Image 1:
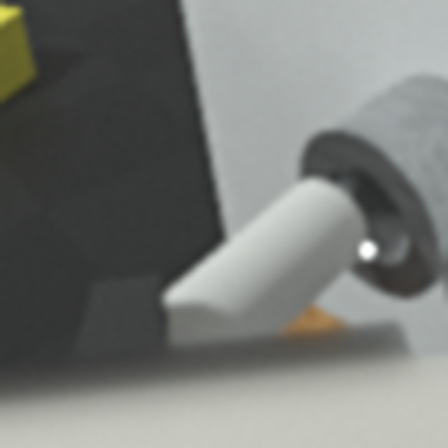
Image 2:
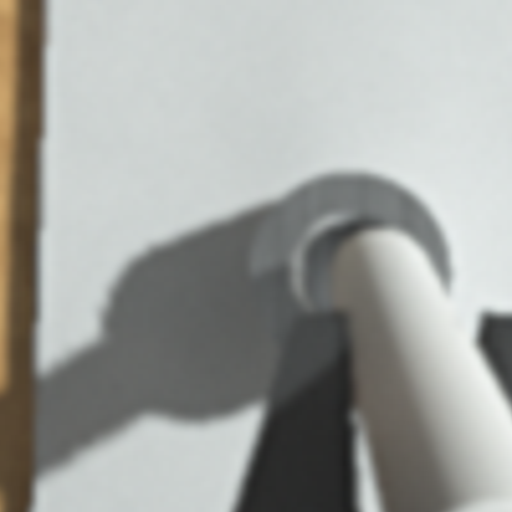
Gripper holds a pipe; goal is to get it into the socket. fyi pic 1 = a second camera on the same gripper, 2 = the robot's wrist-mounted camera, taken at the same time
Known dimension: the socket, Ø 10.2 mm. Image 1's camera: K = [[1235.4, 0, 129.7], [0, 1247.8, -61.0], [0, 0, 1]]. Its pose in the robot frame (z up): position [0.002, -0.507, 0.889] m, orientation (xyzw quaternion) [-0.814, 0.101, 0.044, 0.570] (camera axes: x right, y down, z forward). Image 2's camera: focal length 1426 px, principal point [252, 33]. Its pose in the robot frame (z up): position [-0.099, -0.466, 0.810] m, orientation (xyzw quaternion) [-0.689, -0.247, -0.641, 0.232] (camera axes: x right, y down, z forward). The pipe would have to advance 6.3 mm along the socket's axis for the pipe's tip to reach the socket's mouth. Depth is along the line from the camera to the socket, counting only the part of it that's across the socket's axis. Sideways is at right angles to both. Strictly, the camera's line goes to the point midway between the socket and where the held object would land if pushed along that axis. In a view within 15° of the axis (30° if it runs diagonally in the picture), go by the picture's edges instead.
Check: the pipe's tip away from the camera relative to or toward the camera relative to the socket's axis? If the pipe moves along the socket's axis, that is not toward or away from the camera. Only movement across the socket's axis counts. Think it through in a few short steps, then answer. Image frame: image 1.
Tip at [326, 222], socket at [365, 214]
Gap along the axis ≈ 6.3 mm
Pushed straight in, it lands at [366, 194]
Its miss has a component of 12.3 px toward the camera
Scale that way ≈ 5.31 px/mm
Offset = 12.3 / 5.31 = 2.3 mm
=> Toward
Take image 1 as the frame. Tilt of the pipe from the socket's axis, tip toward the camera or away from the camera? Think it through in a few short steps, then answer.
If it were straight, the pipe would be seen about 57° from end-on
It's seen about 45° from end-on
Its back end leans 57 - 45 = 12° toward the camera, so its tip points away from the camera
=> Away
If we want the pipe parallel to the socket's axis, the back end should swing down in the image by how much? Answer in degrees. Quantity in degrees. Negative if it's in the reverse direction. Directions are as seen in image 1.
-5
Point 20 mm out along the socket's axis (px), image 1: [233, 308]
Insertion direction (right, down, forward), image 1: [0.77, -0.35, 0.53]
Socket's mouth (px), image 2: [350, 271]
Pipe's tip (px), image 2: [379, 279]
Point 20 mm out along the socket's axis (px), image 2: [349, 277]
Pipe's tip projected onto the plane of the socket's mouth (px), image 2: [378, 277]
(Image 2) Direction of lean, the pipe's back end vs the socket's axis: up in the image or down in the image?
Down
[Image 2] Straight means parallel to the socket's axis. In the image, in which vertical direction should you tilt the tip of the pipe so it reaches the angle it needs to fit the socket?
Down
